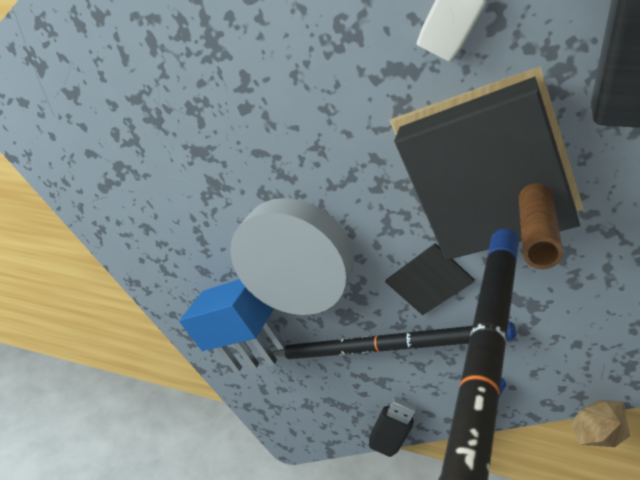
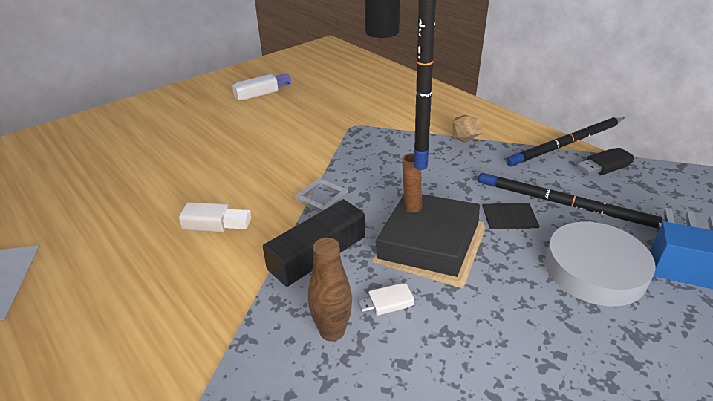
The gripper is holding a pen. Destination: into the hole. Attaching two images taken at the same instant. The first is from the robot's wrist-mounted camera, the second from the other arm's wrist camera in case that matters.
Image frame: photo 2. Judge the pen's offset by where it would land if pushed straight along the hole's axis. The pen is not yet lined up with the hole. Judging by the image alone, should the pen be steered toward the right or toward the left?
Toward the left
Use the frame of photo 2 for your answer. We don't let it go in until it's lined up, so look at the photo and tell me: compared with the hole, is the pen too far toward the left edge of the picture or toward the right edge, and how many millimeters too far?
Toward the right edge, 5.2 mm
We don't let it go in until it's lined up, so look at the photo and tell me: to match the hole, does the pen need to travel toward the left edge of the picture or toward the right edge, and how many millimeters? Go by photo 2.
Toward the left edge, 5.2 mm
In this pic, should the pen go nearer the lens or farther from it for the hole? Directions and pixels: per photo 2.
Farther
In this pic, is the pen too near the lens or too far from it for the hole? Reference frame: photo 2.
Too near
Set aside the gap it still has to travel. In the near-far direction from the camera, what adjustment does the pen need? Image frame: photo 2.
Move it farther from the camera.
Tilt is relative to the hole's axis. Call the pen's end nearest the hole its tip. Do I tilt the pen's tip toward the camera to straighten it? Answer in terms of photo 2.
Yes.
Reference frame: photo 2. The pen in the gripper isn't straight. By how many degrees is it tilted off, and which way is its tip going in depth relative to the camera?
5°, tip away from the camera
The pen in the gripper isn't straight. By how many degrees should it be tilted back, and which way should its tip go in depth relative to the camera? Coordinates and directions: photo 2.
5°, tip toward the camera
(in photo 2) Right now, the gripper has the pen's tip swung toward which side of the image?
Left
